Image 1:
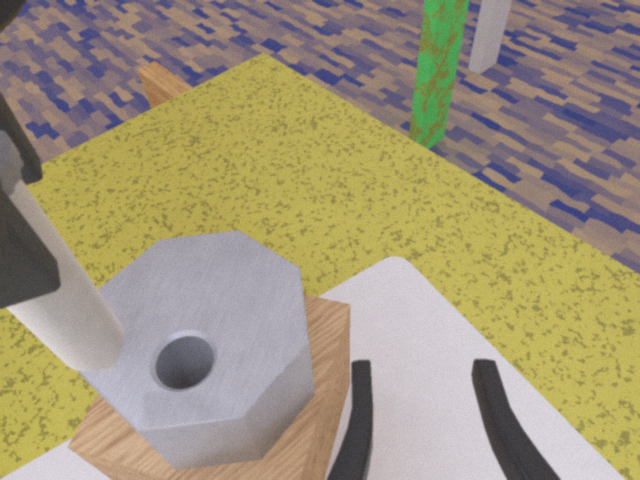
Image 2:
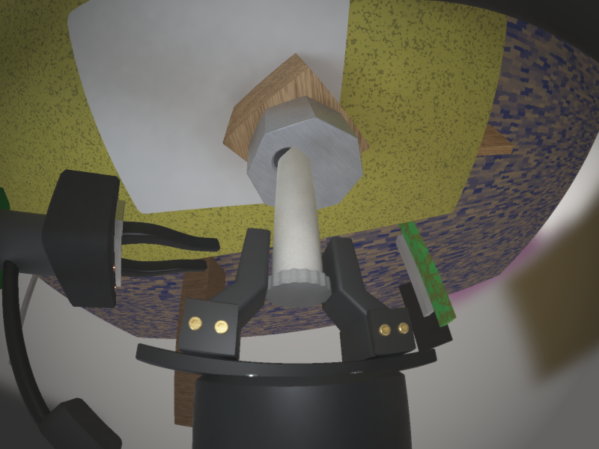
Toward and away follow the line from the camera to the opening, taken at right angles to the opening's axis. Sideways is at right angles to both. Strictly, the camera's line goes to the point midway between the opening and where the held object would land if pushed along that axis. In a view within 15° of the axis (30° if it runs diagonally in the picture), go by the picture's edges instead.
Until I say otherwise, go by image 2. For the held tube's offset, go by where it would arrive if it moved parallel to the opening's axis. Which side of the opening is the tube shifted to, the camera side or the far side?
The camera side, 22.7 mm.
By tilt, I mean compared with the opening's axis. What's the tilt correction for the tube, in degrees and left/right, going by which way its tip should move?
5.2° left
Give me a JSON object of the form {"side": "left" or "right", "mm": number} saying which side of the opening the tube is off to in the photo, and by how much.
{"side": "right", "mm": 5.8}
